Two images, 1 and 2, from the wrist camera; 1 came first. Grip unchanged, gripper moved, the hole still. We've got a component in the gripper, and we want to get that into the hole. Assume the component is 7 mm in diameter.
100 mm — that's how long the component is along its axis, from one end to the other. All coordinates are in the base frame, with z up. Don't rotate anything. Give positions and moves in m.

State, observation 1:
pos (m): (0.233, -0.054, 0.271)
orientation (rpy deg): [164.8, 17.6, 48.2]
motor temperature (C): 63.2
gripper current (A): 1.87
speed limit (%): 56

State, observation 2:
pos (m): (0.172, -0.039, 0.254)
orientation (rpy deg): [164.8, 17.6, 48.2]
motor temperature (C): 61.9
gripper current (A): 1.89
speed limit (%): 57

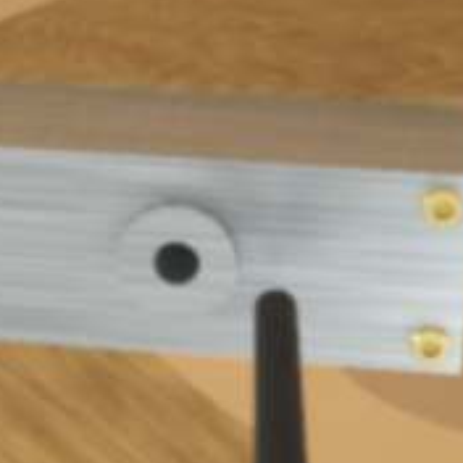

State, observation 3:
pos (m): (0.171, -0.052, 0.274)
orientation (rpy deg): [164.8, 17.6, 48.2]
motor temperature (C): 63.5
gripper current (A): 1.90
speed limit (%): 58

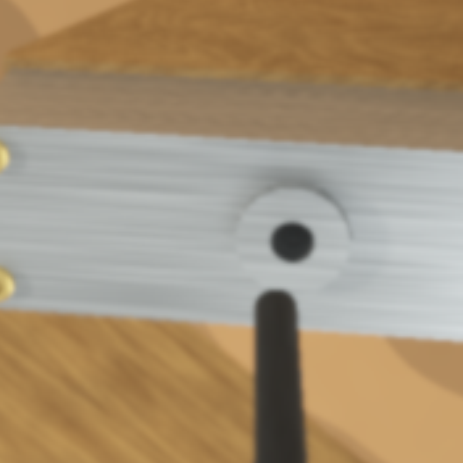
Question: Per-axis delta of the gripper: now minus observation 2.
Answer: (-0.001, -0.013, 0.020)

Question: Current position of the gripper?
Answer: (0.171, -0.052, 0.274)

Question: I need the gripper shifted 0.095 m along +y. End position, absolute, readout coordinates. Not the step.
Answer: (0.171, 0.043, 0.274)
